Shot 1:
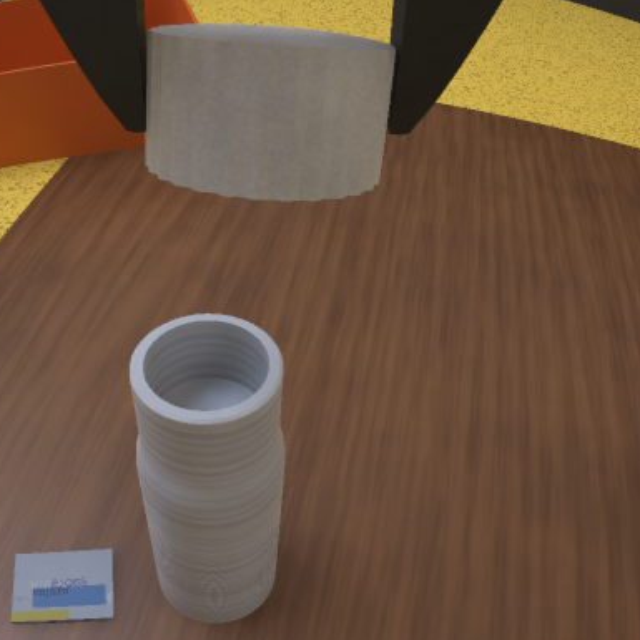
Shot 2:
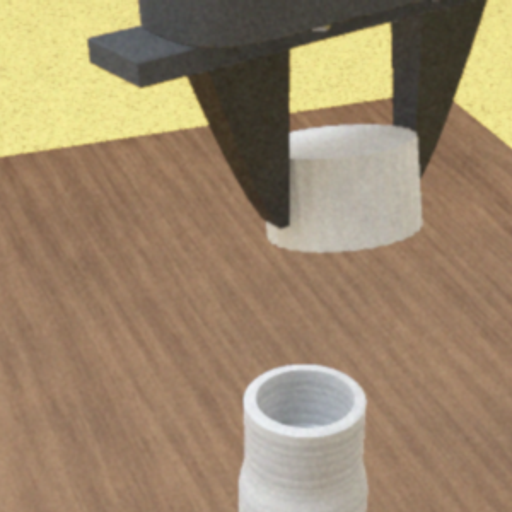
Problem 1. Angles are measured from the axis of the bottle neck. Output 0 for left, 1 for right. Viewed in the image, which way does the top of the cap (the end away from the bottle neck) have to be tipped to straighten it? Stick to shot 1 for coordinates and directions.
0
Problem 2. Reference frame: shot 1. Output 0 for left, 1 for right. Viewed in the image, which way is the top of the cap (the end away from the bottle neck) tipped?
1
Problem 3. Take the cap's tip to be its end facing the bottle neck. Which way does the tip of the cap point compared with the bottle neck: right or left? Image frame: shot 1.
Left
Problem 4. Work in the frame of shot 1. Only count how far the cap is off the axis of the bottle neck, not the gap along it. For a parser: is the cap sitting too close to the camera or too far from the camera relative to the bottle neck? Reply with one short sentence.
It is too close to the camera.
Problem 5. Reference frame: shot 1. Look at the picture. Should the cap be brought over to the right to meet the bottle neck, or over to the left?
left
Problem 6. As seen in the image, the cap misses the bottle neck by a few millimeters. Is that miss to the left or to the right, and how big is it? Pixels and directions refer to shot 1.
To the right, 10.9 mm
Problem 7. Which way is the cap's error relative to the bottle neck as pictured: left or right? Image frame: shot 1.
Right
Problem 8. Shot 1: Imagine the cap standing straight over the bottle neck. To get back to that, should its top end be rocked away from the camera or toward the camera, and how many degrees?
Toward the camera, 14.8 degrees.
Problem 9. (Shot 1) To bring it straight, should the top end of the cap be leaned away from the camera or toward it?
Lean it 14.8 degrees toward the camera.
